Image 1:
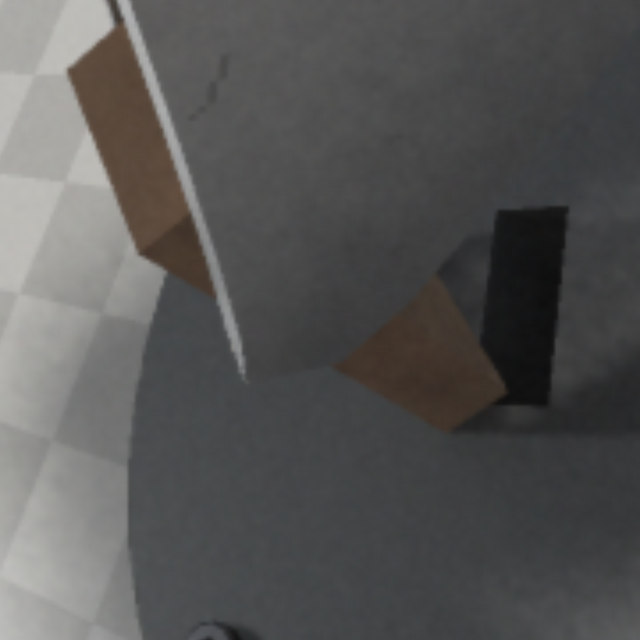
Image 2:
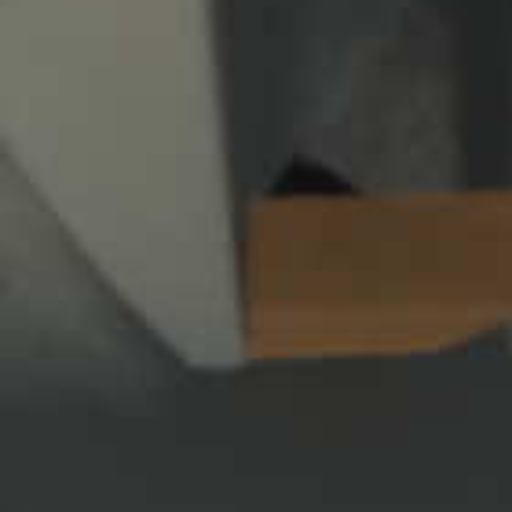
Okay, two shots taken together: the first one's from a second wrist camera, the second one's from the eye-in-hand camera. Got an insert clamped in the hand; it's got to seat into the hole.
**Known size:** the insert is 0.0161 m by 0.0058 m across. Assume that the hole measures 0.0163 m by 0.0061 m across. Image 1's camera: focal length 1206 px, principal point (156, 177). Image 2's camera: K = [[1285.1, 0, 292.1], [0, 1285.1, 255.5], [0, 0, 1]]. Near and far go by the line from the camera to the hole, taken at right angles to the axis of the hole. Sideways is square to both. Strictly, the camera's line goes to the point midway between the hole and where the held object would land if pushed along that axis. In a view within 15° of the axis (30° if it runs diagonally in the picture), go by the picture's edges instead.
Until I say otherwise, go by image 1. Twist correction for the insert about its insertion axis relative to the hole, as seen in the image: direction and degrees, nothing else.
clockwise 36.5°
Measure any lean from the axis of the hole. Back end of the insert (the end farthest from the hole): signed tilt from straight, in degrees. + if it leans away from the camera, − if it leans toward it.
-2.2°
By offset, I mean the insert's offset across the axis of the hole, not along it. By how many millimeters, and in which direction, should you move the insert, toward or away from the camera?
4 mm toward the camera
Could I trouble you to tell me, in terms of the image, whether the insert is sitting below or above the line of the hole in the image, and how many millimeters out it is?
Below, 6 mm
